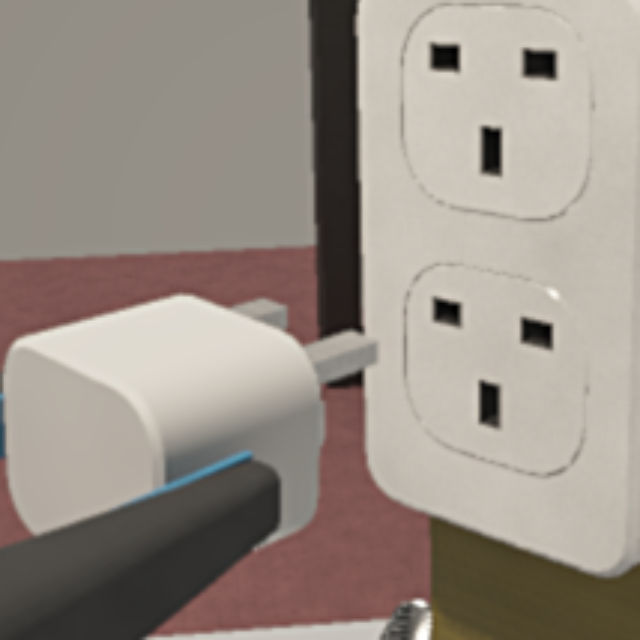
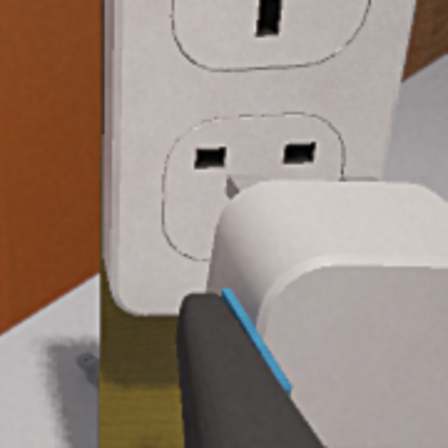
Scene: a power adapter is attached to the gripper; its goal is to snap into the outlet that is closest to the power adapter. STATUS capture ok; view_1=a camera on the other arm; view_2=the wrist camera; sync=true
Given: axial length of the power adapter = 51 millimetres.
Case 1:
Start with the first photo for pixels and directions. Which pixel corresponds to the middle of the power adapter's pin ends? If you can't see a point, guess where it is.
(319, 380)
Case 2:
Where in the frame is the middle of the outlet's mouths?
(490, 368)
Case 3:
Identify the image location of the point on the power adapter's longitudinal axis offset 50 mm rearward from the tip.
(79, 466)
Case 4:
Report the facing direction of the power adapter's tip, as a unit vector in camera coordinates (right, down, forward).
[0.70, -0.19, 0.69]
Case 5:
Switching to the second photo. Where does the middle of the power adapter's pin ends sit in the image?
(288, 227)
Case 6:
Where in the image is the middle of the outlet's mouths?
(250, 191)
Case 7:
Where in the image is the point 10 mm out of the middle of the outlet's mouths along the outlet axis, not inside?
(261, 205)
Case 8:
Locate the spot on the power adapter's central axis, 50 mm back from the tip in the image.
(388, 361)
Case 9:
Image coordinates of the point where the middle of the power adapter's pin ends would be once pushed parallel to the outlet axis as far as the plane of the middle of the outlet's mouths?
(236, 161)
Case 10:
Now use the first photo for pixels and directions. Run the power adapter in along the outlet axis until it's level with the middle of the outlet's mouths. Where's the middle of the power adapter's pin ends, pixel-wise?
(472, 323)
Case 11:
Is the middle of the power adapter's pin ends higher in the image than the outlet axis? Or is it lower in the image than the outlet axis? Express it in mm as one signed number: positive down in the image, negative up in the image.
-9.5
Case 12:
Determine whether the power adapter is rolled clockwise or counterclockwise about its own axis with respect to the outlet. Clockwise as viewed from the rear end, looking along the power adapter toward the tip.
Clockwise
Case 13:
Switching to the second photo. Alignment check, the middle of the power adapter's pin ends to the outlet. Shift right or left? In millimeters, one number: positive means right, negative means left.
5.0
